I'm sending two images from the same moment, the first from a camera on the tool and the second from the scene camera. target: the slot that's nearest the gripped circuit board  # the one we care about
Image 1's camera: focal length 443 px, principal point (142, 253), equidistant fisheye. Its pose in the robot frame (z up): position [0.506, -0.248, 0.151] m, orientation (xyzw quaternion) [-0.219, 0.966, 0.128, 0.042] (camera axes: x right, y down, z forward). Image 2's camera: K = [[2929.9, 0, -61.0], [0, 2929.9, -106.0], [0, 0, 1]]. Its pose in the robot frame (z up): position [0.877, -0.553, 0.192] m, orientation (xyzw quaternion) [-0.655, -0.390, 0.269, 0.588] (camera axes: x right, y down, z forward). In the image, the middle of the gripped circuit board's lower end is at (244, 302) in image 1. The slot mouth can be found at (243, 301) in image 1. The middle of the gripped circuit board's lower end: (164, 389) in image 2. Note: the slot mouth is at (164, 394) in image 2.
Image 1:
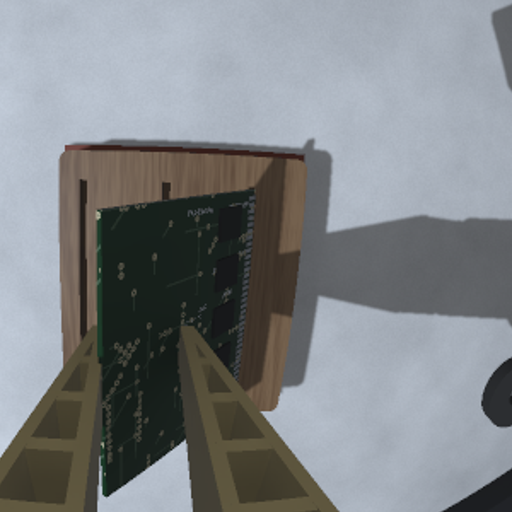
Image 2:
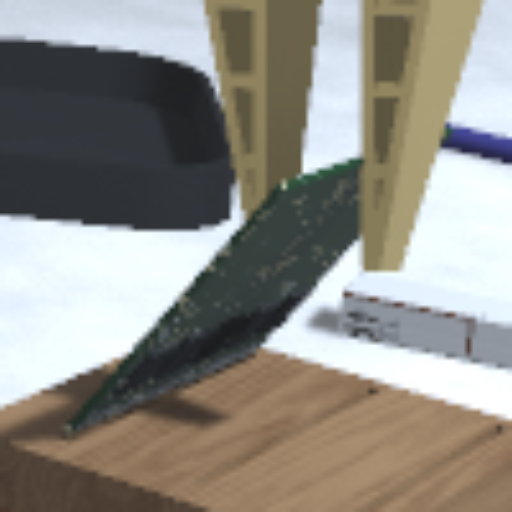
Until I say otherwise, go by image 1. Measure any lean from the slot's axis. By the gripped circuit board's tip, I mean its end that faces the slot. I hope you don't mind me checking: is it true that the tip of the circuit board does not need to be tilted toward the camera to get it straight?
No
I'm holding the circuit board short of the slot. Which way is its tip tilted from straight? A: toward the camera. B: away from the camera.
B
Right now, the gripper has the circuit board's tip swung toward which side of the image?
Right
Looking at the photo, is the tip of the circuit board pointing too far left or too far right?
It's pointing too far right.
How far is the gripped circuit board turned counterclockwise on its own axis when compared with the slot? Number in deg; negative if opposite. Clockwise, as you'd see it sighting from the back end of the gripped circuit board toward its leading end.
0
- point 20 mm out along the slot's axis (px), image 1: (249, 324)
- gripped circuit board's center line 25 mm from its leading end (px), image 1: (201, 326)
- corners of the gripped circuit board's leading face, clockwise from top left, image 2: (67, 426), (245, 349), (250, 355), (73, 433)
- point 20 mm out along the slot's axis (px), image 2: (177, 292)
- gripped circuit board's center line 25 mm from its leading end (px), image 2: (243, 299)
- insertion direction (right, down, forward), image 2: [-0.11, 0.98, 0.16]
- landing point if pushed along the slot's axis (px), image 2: (163, 393)
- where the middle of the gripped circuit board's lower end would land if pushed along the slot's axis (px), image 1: (244, 301)
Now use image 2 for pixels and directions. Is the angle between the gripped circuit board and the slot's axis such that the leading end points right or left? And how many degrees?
30° left
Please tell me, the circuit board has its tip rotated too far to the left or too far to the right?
Too far to the left.
